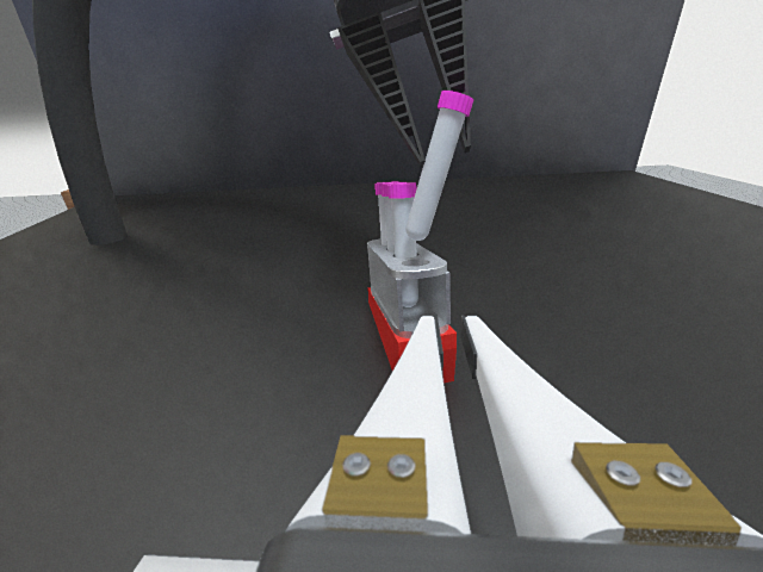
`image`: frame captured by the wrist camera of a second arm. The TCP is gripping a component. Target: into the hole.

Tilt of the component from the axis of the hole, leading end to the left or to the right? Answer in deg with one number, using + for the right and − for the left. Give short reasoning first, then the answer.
Leading end at (414, 240)
50 mm back along its center line: (435, 170)
If it were straight, that would be at (410, 167)
The difference has a component of 24.3 px to the right
At about 1.49 px/mm, that's 24.3 / 1.49 = 16.3 mm
Its rear end leans asin(16.3 / 50) = 19° that way, so its leading end points to the left
Answer: -19

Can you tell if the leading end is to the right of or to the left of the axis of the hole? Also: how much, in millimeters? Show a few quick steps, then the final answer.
Leading end at (414, 240), hole at (415, 262)
Gap along the axis ≈ 14.8 mm
Pushed straight in, it lands at (415, 260)
Its miss has a component of 0.1 px to the left
Scale that way ≈ 1.4 px/mm
Offset = 0.1 / 1.4 = 0.1 mm
Answer: left, 0.1 mm

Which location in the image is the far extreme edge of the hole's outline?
(415, 259)

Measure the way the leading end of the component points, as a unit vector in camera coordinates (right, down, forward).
[-0.26, 0.92, 0.31]

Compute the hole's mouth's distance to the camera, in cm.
25.3 cm

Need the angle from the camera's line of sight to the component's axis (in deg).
78°
